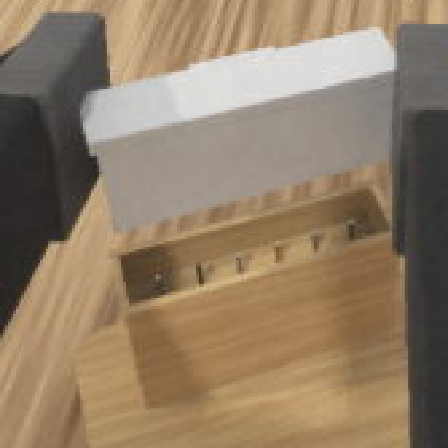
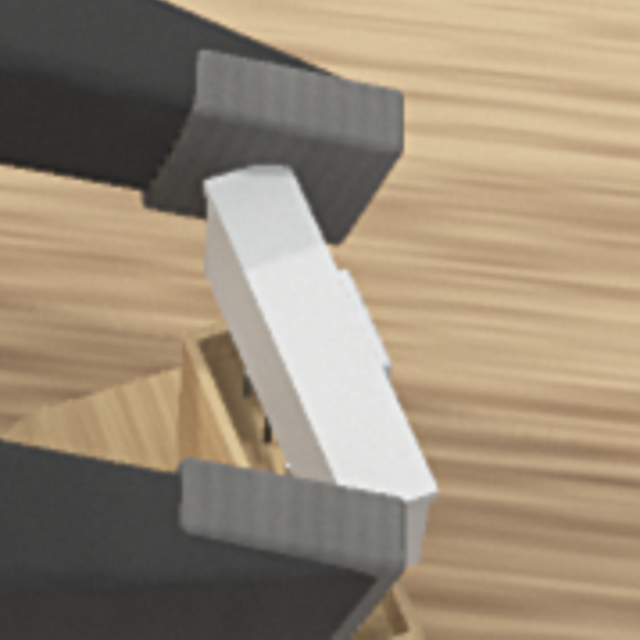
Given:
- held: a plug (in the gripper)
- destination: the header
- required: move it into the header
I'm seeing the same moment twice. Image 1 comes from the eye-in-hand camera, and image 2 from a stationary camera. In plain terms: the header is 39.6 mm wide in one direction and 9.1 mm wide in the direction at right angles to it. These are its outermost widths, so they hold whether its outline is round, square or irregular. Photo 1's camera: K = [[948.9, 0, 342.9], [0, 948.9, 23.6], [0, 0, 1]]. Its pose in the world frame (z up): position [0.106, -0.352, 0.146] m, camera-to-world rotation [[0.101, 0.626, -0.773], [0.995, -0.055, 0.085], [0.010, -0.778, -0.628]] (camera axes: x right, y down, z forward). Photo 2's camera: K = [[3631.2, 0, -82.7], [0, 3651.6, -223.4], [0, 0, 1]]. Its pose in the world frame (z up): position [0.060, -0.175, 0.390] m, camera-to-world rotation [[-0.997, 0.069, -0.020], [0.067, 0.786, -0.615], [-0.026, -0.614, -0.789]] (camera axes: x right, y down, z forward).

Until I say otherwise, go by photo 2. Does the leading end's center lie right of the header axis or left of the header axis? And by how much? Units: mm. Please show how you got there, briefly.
Leading end at (307,413), header at (300,481)
Gap along the axis ≈ 15.1 mm
Pushed straight in, it lands at (299,480)
Its miss has a component of 0.9 px left
Scale that way ≈ 9.32 px/mm
Offset = 0.9 / 9.32 = 0.1 mm
=> Left, 0.1 mm
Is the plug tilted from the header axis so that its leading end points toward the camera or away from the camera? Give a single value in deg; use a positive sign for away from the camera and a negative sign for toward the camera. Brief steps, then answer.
If it were straight, the plug would be seen about 28° from end-on
It's seen about 28° from end-on
Its top leans 28 - 28 = 0°
=> 0
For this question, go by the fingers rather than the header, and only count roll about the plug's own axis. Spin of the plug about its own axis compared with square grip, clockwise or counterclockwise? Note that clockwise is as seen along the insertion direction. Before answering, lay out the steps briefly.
Across its leading end, its midline runs from (270,425) to (345,402)
Square in the fingers, that would run from (267,411) to (348,416)
So it's rolled about 23° counterclockwise
=> Counterclockwise
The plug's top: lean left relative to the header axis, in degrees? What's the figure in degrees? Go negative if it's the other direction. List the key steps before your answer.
Leading end at (307,413)
10 mm back along its center line: (313,367)
If it were straight, that would be at (313,367)
The difference has a component of 0.1 px left
At about 9.81 px/mm, that's 0.1 / 9.81 = 0.0 mm
Its top leans asin(0.0 / 10) = 0° that way
=> 0
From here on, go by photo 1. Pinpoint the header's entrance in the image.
(257,242)
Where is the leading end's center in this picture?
(250,174)
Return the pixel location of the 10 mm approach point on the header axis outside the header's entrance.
(253,197)
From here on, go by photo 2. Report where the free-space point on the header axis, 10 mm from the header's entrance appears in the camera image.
(305,438)
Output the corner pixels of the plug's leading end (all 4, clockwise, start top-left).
(203,271), (276,249), (418,564), (340,589)
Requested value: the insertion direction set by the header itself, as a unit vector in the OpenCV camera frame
[0.03, 0.61, 0.79]
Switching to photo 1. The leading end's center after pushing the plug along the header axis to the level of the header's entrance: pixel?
(256,242)
